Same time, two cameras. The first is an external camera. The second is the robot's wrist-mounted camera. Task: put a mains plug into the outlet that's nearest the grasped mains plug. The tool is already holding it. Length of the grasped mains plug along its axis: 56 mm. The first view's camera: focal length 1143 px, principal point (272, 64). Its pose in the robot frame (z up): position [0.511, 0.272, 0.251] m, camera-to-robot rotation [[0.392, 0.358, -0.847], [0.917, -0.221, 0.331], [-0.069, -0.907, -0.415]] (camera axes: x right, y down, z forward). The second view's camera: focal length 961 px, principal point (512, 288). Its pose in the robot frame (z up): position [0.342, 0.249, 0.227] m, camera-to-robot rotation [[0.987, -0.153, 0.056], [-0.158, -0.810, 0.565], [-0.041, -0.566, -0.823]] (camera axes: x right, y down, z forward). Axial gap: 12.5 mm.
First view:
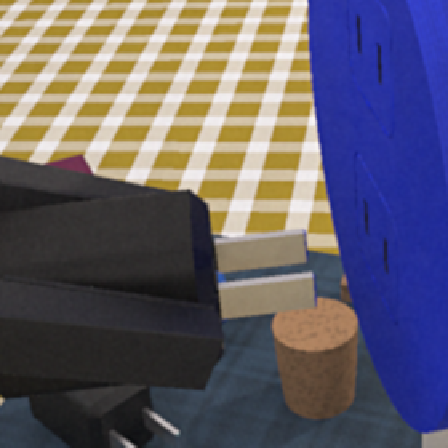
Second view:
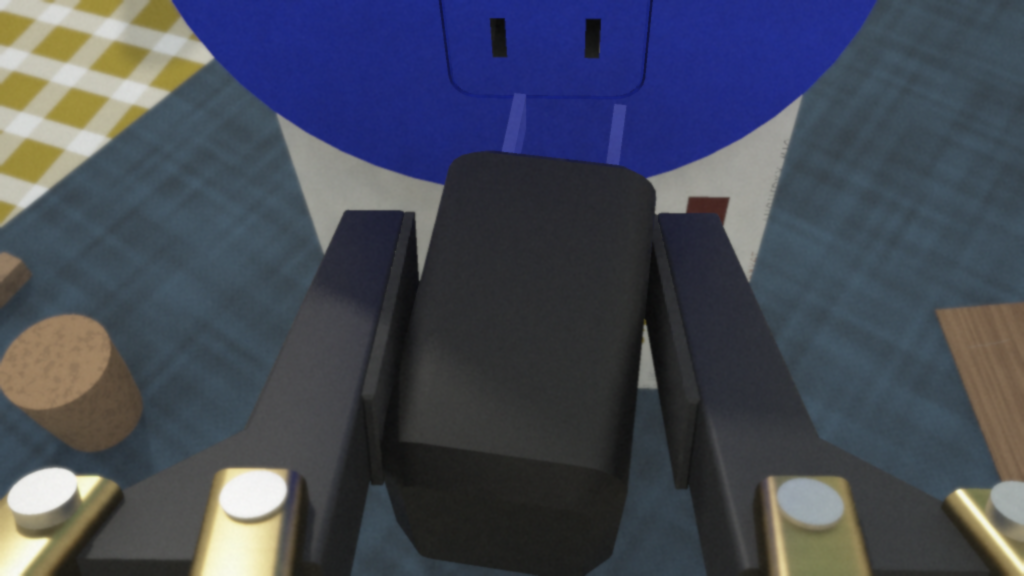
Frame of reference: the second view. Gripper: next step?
Tilt the mains plug's rear end 6 degrees to the right, pivoting on its tip. Twist it 2 degrees anticlockwise, as seen from its rear end. Shift the mains plug 3.6 mm to the left and 1.6 mm toward the viewer. Then push it straight in.

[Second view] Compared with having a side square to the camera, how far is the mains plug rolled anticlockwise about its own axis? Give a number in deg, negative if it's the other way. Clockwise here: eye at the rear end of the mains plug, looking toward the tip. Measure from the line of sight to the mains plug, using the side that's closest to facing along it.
4
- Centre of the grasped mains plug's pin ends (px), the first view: (311, 266)
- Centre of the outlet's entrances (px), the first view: (375, 235)
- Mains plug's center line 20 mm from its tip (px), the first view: (195, 280)
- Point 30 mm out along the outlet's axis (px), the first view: (206, 264)
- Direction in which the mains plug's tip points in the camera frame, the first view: [0.99, -0.11, 0.04]
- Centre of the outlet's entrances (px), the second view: (545, 38)
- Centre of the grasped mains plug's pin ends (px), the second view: (569, 114)
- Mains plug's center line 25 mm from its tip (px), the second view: (542, 272)
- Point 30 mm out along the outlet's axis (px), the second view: (536, 211)
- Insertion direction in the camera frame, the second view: [0.06, -0.82, 0.56]
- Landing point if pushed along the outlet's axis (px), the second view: (571, 48)
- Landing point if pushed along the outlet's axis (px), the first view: (381, 255)

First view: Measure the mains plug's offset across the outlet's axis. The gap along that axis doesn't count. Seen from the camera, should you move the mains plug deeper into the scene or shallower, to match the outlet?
Deeper

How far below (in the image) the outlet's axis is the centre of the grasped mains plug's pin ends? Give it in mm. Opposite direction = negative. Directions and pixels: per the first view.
3.4

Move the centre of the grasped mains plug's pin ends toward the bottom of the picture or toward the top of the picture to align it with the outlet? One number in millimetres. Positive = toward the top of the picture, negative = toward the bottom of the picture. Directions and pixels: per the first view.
3.4
